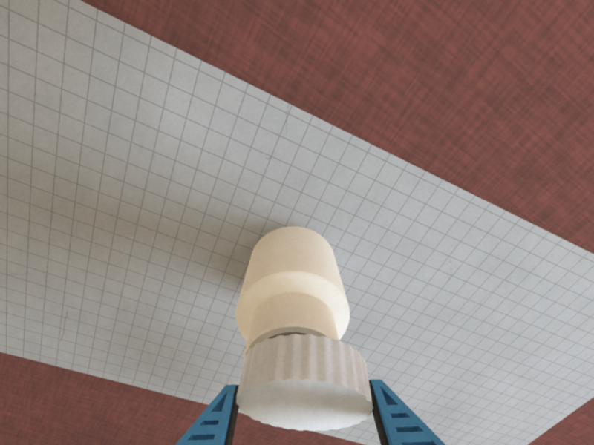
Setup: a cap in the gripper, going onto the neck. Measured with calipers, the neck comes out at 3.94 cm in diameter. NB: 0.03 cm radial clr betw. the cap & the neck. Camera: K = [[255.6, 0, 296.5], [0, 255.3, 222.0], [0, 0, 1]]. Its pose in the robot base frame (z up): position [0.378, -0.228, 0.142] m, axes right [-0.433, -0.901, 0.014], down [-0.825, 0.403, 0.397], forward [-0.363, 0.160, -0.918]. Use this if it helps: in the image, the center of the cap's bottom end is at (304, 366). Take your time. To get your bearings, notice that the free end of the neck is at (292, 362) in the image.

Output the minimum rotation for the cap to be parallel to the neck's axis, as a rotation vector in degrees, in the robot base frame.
[9, 10, 0]
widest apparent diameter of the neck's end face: 95 px
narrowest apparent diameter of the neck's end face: 66 px
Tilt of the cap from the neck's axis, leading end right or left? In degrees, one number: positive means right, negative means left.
4.0
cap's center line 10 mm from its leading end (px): (303, 397)
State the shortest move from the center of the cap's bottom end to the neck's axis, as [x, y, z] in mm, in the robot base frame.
[-2.1, 5.9, 0.0]
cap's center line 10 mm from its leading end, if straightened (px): (305, 394)
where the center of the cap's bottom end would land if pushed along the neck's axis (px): (304, 354)
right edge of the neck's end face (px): (340, 361)
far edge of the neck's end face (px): (293, 393)
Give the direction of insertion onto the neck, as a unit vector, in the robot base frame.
[0.00, 0.00, -1.00]
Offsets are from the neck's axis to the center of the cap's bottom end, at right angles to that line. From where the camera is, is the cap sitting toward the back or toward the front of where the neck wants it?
front
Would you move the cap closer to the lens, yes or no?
No
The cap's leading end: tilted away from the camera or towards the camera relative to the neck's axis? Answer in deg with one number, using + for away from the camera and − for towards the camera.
-12.9
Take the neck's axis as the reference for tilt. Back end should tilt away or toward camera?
toward
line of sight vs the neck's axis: 52.1 deg
